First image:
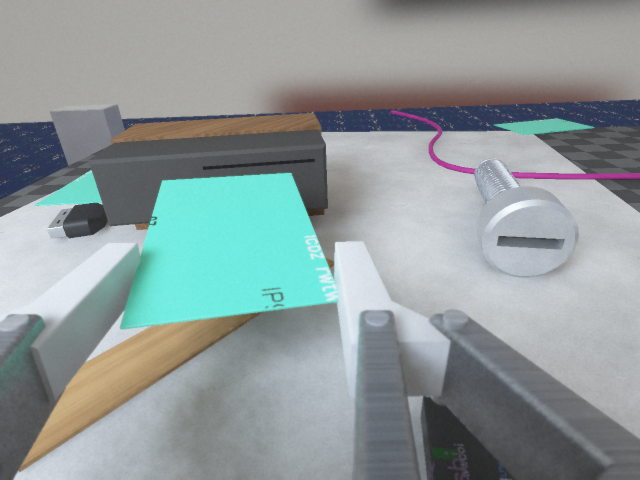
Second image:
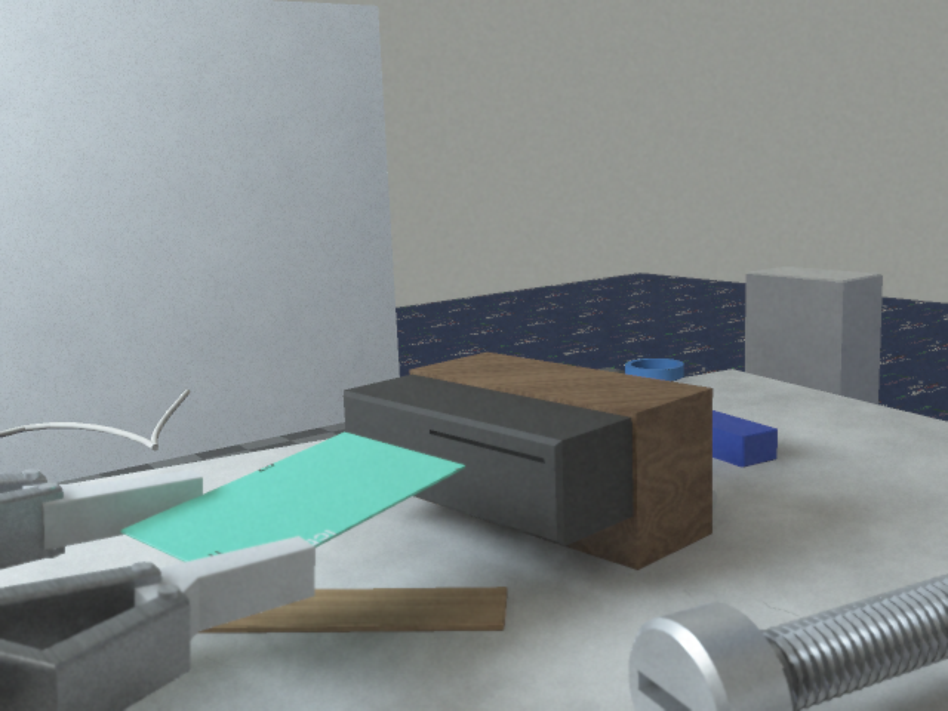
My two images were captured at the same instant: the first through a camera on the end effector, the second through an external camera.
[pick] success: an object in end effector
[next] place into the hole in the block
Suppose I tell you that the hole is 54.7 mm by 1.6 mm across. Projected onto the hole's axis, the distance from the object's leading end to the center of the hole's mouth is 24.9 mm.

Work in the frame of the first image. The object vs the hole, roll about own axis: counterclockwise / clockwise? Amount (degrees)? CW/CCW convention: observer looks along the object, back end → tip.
clockwise, 3°

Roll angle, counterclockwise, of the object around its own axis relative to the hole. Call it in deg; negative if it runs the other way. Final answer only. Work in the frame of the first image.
-3

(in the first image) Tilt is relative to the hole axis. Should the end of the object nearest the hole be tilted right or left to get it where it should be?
right

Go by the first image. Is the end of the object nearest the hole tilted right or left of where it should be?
left

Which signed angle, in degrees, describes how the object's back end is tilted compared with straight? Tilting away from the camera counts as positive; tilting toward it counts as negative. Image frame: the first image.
+3°

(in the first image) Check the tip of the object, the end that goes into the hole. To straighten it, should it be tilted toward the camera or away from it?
Away from it

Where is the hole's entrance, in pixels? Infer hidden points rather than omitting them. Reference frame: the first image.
(259, 164)

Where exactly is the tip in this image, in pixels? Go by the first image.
(228, 177)

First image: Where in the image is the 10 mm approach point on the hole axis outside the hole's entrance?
(258, 170)

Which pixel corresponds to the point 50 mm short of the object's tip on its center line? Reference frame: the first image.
(232, 238)

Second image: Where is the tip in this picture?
(402, 448)

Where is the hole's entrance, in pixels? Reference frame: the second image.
(483, 445)

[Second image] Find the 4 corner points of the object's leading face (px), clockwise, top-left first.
(347, 432), (461, 464), (462, 466), (348, 435)

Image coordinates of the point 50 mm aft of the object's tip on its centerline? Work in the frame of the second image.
(282, 506)

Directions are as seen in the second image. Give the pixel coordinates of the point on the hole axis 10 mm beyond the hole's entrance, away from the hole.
(461, 452)

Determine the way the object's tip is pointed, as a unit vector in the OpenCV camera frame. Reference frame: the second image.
[0.64, -0.27, 0.72]

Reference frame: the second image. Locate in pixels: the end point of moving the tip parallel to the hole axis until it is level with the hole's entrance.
(458, 432)

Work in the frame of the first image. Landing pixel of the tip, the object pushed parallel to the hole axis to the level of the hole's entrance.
(233, 161)
